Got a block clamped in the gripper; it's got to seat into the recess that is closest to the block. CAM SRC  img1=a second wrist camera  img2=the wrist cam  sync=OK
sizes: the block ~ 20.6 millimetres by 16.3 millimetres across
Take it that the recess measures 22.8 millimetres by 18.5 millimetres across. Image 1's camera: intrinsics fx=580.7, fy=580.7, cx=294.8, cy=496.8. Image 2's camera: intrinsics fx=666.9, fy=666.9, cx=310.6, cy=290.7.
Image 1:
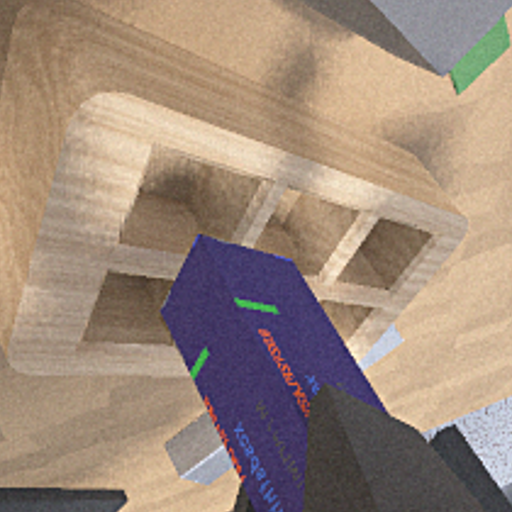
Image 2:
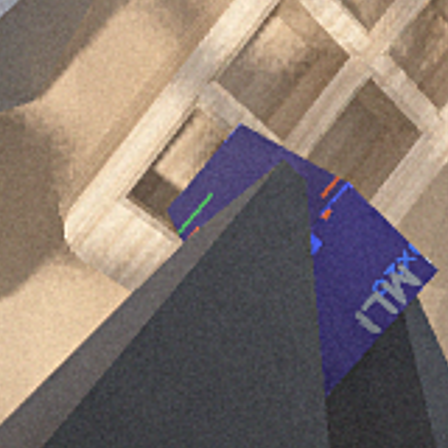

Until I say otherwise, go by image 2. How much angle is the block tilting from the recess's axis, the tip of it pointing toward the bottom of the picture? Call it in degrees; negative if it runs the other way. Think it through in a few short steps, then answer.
Tip at (236, 195)
50 mm back along its center line: (325, 285)
If it were straight, that would be at (348, 268)
The difference has a component of 15.1 px toward the bottom of the picture
At about 7.93 px/mm, that's 15.1 / 7.93 = 1.9 mm
Its rear end leans asin(1.9 / 50) = 2° that way, so its tip points toward the top of the picture
Final answer: -2

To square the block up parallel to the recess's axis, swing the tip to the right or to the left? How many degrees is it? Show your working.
Tip at (236, 195)
50 mm back along its center line: (325, 285)
If it were straight, that would be at (348, 268)
The difference has a component of 22.4 px to the left
At about 7.68 px/mm, that's 22.4 / 7.68 = 2.9 mm
Its rear end leans asin(2.9 / 50) = 3° that way, so its tip points to the right
Final answer: left, 3°

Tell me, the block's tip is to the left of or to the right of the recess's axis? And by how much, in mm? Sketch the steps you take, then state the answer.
Tip at (236, 195), recess at (198, 181)
Gap along the axis ≈ 13.3 mm
Pushed straight in, it lands at (218, 183)
Its miss has a component of 19.7 px to the right
Scale that way ≈ 4.86 px/mm
Offset = 19.7 / 4.86 = 4.1 mm
Final answer: right, 4.1 mm
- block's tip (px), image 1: (227, 284)
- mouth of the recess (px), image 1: (194, 217)
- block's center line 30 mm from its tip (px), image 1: (296, 410)
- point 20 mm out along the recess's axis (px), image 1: (241, 295)
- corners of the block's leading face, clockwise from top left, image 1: (198, 233), (292, 259), (250, 325), (159, 310)
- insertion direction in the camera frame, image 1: [-0.46, -0.83, 0.32]
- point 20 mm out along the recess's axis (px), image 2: (224, 200)
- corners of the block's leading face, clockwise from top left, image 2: (240, 122), (302, 181), (232, 262), (166, 209)
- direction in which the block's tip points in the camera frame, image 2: [-0.31, -0.34, 0.88]
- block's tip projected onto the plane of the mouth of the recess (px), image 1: (197, 235)

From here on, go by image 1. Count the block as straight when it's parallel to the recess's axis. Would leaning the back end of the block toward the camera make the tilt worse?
Yes

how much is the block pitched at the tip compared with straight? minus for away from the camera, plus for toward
-4°
